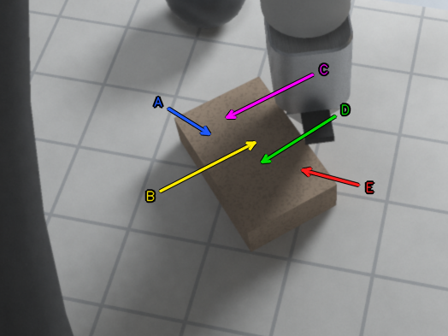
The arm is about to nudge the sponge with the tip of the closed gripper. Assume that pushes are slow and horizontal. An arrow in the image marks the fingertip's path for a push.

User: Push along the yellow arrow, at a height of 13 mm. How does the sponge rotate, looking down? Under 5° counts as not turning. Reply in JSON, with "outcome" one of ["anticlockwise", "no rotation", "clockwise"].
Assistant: {"outcome": "clockwise"}
